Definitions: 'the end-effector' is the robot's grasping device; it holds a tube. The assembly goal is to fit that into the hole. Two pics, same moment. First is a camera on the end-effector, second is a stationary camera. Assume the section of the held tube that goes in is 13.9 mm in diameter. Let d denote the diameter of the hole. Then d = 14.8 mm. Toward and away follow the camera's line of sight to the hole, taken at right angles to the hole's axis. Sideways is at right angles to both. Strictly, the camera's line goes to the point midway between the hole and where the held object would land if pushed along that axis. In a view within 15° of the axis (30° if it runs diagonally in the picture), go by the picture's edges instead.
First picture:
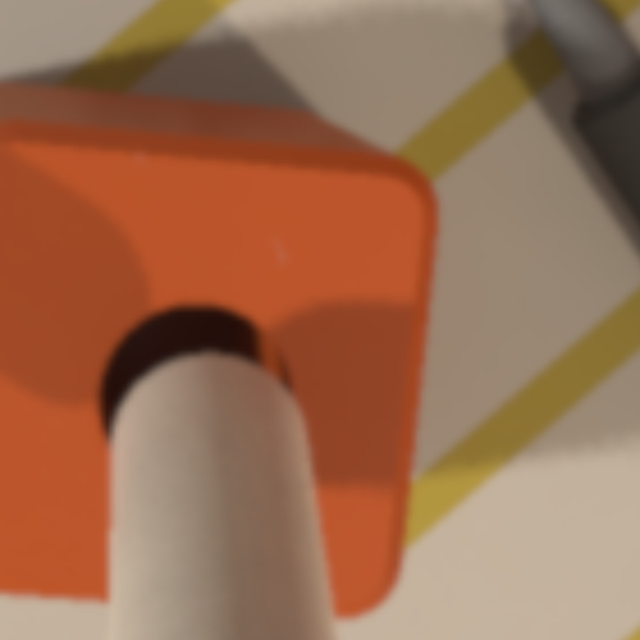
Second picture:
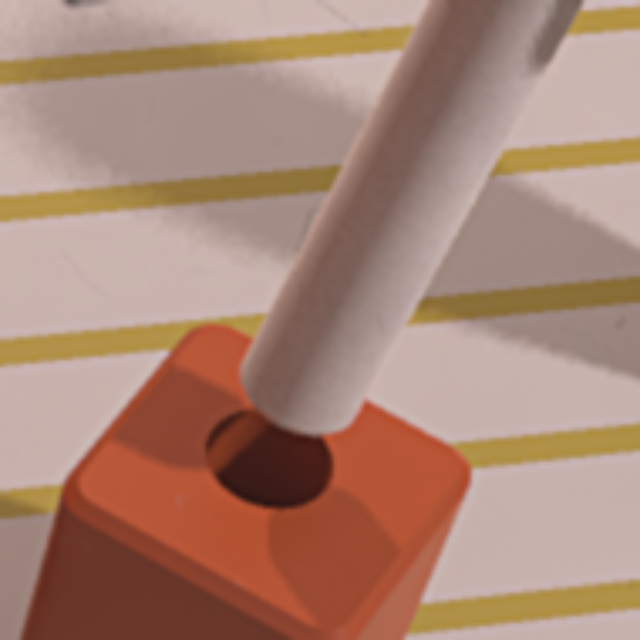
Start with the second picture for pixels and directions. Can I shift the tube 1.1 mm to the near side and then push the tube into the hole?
Not yet. Swing the tube's rear end 7° left and 10° to the near side, pivoting on its tip. Then make that move, and slide it straight in.
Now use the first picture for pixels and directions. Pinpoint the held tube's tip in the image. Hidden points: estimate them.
(209, 440)
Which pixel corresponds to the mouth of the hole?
(195, 400)
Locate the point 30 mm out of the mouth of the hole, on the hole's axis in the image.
(250, 486)
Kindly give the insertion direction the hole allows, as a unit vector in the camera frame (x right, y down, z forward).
[-0.10, -0.06, 0.99]
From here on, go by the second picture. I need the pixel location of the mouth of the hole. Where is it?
(269, 458)
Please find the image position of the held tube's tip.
(295, 395)
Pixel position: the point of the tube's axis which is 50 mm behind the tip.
(485, 38)
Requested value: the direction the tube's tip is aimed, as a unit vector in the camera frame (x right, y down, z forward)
[-0.24, 0.62, 0.74]
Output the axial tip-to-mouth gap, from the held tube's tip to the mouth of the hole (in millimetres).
9.8 mm
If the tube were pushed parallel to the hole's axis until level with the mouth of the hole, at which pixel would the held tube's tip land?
(275, 452)
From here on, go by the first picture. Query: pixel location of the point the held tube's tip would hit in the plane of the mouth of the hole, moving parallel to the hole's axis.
(193, 414)
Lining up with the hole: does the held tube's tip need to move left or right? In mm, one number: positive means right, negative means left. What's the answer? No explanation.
0.2
